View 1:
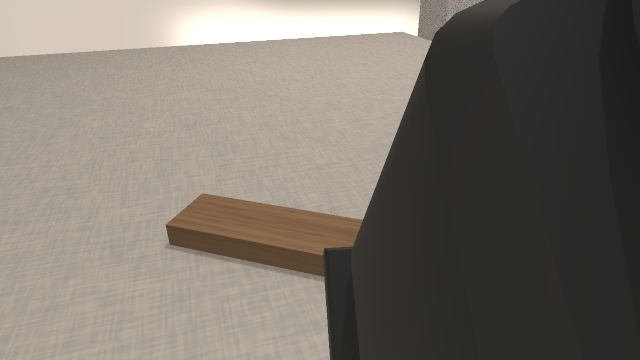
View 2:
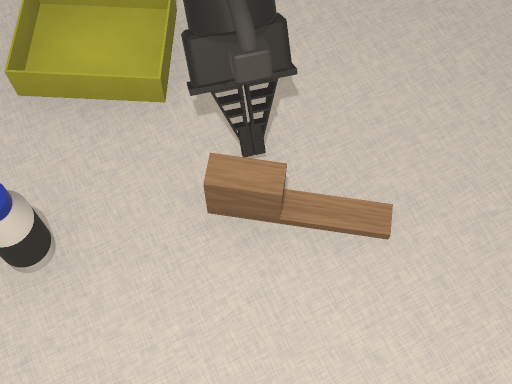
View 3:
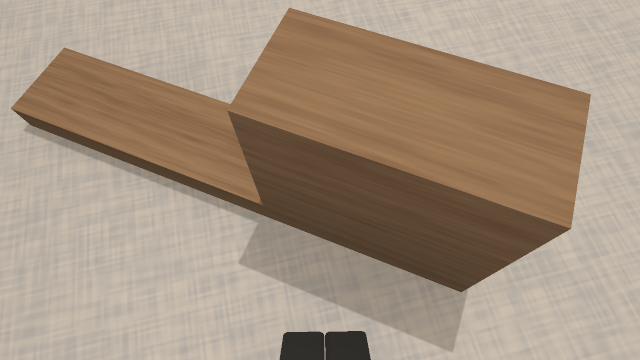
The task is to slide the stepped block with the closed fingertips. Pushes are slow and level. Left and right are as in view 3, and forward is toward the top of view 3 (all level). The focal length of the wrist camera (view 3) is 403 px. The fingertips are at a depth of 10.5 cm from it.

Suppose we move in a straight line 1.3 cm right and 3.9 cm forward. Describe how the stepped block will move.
It slides, and turns counterclockwise by about 10° (seen from above).

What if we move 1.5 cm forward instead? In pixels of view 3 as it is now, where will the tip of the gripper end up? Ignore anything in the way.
(324, 286)
